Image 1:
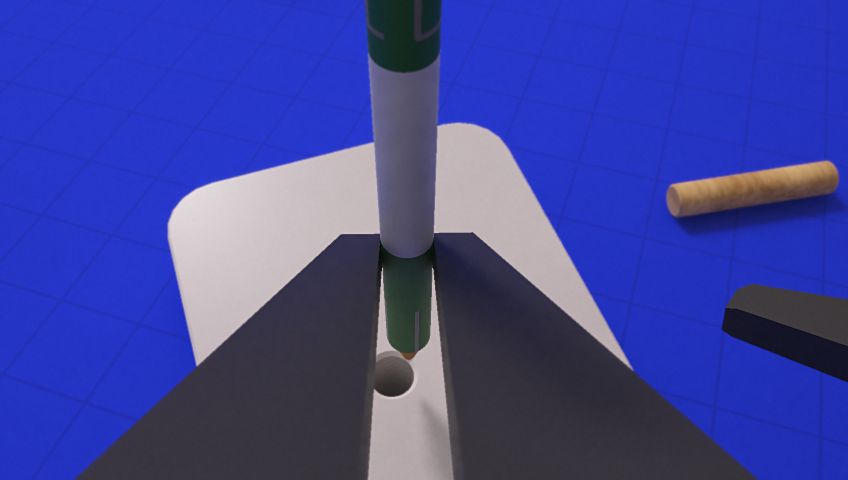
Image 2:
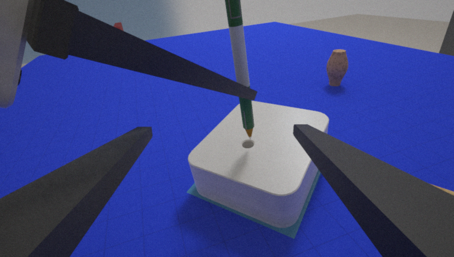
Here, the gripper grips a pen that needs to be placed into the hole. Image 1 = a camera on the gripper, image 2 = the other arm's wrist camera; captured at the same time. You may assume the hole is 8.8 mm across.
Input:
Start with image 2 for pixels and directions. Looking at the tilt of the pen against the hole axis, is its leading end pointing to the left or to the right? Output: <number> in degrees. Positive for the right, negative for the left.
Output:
1

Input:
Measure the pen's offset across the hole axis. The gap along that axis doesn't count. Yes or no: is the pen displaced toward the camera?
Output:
Yes

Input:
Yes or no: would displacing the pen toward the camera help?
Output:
No

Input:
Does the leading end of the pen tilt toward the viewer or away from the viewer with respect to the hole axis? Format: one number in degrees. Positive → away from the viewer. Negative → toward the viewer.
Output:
-1

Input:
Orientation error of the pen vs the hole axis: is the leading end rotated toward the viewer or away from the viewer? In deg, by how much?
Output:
1° toward

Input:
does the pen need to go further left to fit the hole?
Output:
yes
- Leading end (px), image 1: [408, 360]
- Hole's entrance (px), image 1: [391, 374]
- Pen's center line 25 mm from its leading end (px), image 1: [407, 294]
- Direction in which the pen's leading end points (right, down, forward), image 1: [0.00, 0.56, 0.83]
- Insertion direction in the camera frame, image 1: [-0.03, 0.57, 0.82]
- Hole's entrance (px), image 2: [247, 143]
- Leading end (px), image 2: [250, 139]
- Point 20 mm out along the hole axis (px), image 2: [245, 121]
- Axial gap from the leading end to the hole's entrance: 6.0 mm
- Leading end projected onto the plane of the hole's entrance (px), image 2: [251, 145]
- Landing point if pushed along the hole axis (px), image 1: [408, 374]
